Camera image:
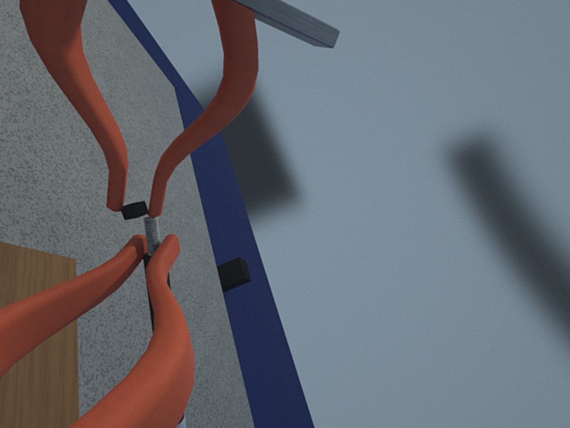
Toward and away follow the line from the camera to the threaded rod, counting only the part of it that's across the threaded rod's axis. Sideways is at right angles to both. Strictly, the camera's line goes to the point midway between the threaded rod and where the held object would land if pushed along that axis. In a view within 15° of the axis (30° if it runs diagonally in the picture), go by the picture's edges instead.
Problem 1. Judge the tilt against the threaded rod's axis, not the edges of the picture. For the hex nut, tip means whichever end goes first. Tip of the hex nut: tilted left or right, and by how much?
Right by 10.6°
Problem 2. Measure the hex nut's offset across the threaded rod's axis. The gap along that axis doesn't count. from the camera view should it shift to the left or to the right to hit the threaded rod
to the right
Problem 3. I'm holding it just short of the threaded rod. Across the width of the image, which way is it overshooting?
To the left.
